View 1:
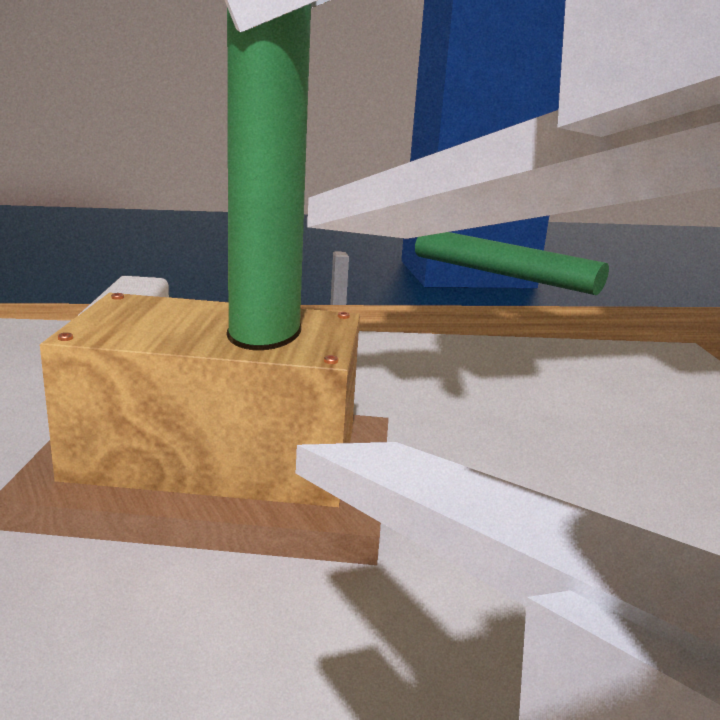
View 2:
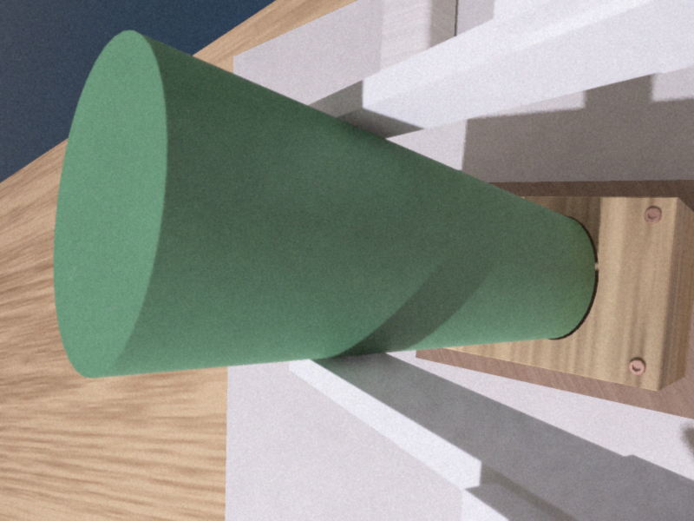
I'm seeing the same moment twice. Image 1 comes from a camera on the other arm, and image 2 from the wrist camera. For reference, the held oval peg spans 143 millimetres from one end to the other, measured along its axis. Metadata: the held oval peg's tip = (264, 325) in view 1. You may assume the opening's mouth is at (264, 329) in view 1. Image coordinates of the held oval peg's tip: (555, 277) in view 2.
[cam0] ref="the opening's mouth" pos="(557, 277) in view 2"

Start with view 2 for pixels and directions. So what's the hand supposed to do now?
It's lined up and straight, so push it straight in.
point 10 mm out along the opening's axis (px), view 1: (265, 300)
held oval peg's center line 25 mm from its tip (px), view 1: (266, 251)
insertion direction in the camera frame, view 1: [-0.07, 0.92, 0.38]
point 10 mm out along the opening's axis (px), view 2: (545, 275)
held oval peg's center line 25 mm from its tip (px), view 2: (524, 271)
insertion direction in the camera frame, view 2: [0.63, 0.07, 0.77]
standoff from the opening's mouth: 0.15 cm
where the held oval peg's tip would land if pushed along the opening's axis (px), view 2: (557, 277)
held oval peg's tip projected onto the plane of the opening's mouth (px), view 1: (264, 329)
